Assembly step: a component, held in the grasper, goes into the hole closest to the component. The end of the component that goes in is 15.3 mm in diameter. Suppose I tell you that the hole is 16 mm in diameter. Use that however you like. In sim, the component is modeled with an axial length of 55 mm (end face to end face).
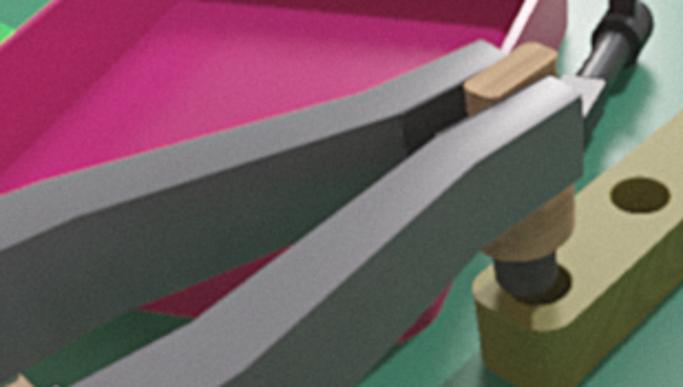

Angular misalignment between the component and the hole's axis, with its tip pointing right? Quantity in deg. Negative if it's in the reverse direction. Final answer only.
0
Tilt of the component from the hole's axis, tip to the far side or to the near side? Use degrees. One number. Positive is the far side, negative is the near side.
0
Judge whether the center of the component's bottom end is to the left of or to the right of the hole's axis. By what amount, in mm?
Left, 3.0 mm
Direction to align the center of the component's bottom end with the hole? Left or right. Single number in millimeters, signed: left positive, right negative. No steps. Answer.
-3.0
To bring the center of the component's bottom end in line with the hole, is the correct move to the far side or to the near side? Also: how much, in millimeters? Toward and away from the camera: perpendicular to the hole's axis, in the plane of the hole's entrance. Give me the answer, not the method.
Near side, 0.2 mm
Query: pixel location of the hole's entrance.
(539, 282)
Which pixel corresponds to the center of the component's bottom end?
(526, 275)
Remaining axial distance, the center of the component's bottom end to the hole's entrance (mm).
2.4 mm
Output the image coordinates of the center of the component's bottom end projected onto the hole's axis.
(538, 274)
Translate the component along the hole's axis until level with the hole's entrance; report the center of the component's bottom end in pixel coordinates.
(526, 282)
